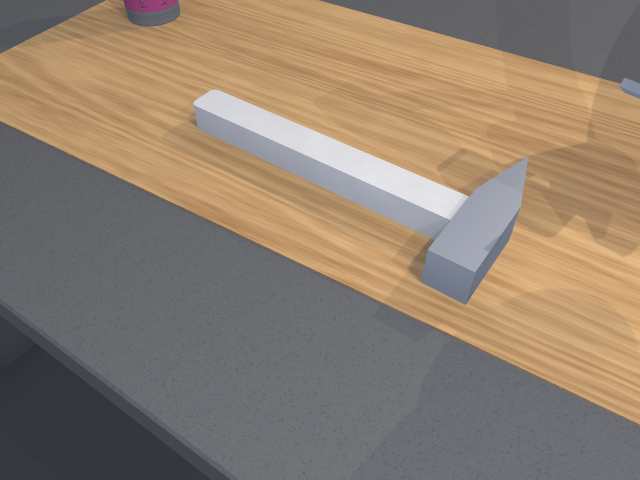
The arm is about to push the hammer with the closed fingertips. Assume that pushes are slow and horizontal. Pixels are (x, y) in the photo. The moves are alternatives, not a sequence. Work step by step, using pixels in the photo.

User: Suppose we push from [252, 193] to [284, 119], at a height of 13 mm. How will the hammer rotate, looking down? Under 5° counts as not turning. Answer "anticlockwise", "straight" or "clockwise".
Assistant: Center of mass: [459, 222]
Looking along the push, its line passes 142 mm left of the center of mass.
Pushing on the left turns it clockwise.
Answer: clockwise

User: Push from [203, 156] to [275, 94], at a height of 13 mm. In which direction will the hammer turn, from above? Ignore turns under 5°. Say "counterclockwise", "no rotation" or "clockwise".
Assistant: Center of mass: [459, 222]
Looking along the push, its line passes 190 mm left of the center of mass.
Pushing on the left turns it clockwise.
Answer: clockwise

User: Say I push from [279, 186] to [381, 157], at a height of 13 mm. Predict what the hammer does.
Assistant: Center of mass: [459, 222]
Looking along the push, its line passes 82 mm left of the center of mass.
Pushing on the left turns it clockwise.
Answer: It slides, and turns clockwise by about 35° (seen from above).
